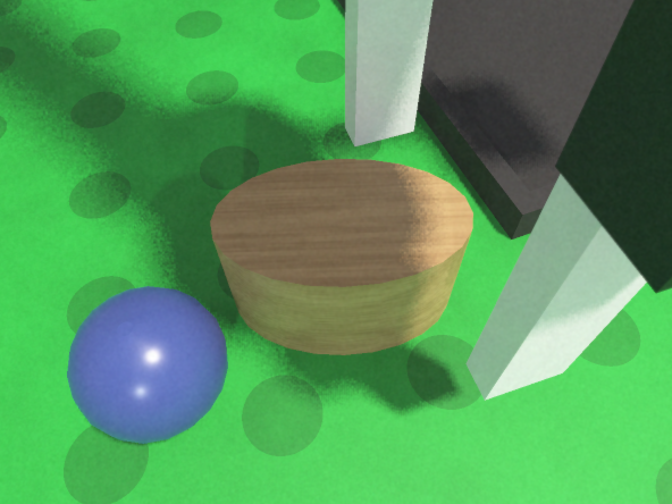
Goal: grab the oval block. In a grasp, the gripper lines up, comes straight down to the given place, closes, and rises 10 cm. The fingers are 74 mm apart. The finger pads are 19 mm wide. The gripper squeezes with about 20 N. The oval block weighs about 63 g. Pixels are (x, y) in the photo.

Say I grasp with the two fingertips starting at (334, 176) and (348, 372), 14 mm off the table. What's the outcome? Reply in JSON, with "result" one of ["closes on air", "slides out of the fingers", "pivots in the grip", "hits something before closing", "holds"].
{"result": "holds"}
